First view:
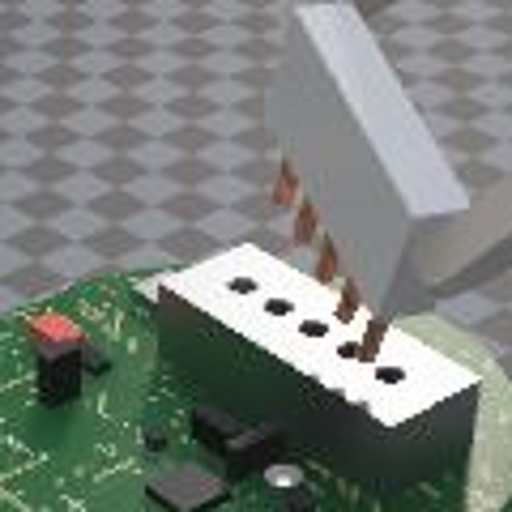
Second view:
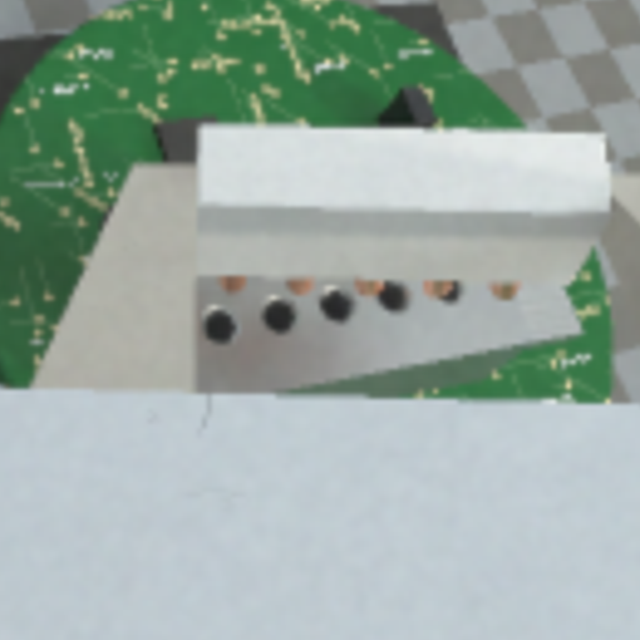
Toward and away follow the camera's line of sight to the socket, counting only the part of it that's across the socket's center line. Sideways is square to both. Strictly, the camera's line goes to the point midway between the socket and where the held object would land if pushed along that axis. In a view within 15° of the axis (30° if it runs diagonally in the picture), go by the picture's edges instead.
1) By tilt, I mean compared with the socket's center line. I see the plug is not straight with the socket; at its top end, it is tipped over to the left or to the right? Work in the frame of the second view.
It is tipped to the left.

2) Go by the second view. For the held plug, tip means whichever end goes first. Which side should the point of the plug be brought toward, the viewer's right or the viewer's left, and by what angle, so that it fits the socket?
The viewer's left, 10°

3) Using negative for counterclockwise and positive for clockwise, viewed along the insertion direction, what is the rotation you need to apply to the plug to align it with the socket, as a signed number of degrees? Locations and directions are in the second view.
-18°

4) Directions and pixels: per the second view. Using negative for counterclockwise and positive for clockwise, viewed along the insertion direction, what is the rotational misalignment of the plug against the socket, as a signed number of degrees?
+18°

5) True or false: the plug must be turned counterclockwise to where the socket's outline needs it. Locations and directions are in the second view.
True

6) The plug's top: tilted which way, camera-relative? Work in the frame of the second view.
Toward the camera.

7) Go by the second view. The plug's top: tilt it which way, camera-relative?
Away from the camera.

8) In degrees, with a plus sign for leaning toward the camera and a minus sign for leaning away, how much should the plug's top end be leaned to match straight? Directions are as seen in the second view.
-15°
